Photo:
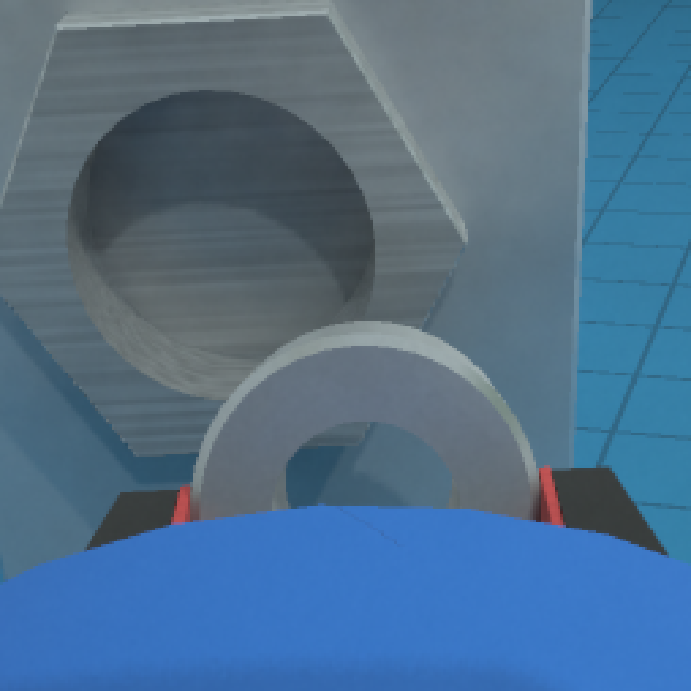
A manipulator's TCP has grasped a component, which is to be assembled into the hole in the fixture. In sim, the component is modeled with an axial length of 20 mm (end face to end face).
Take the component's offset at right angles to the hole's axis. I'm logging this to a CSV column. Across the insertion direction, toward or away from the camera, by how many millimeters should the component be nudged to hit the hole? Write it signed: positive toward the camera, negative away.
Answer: 15
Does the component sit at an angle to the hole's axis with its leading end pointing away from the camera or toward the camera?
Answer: Away
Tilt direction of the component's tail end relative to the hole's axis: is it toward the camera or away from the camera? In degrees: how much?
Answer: Toward, 17°
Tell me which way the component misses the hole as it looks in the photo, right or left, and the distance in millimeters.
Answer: Right, 20 millimeters
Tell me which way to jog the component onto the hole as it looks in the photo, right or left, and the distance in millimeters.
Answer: Left, 20 millimeters
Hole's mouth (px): (222, 256)
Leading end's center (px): (368, 482)
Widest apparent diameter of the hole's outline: 321 px
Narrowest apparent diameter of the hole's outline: 297 px
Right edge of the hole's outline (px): (374, 277)
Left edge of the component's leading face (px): (213, 461)
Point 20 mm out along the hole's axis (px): (207, 314)
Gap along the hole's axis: 28 mm
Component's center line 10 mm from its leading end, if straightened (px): (368, 524)
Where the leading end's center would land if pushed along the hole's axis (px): (367, 386)
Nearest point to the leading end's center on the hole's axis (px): (201, 339)
